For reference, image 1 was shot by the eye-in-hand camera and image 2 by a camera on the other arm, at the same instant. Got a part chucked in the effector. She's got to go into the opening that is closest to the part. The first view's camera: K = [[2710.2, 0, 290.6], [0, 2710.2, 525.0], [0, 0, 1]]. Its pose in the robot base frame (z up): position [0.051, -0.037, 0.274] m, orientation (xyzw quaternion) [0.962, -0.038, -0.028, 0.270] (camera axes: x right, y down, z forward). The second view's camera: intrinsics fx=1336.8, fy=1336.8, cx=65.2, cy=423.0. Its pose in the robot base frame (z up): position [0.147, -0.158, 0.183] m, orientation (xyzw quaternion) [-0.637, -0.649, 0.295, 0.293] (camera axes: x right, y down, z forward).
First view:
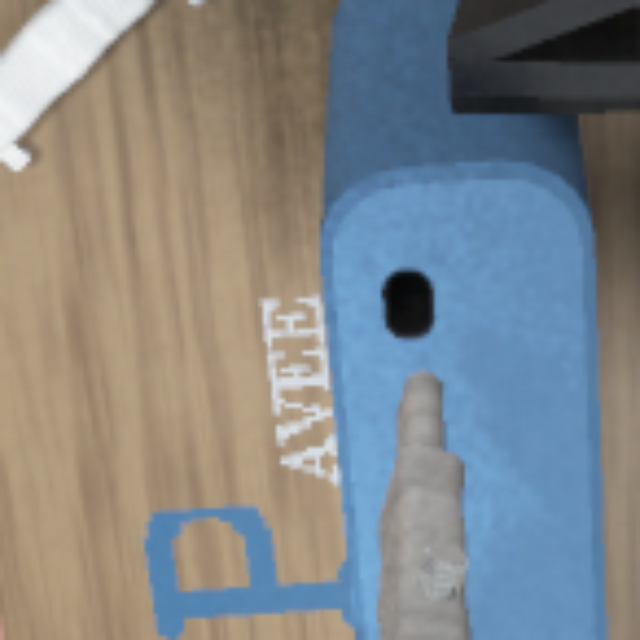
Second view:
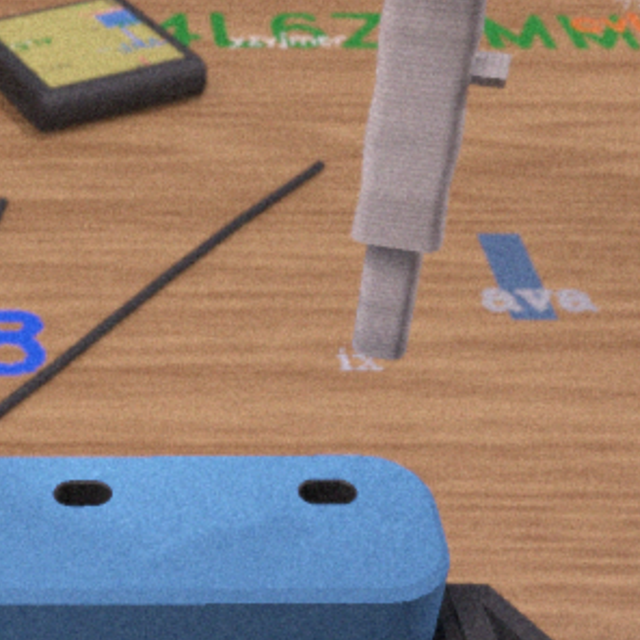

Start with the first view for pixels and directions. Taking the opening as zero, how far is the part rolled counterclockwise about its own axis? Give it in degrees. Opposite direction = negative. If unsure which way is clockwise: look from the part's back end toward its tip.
-17
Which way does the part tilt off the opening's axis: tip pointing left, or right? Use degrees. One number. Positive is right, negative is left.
0
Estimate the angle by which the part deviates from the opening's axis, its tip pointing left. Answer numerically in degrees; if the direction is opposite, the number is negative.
0
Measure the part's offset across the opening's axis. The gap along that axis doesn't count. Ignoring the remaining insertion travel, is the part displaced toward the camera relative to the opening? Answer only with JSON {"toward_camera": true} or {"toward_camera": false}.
{"toward_camera": true}
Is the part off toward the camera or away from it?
toward
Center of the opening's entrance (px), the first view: (408, 304)
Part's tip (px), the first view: (419, 400)
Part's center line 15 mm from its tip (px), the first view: (421, 514)
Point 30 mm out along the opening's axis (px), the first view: (410, 514)
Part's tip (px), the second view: (378, 349)
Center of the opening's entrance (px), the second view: (327, 491)
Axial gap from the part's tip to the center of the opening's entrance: 19.3 mm
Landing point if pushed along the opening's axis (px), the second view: (354, 497)
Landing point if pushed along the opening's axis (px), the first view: (418, 272)
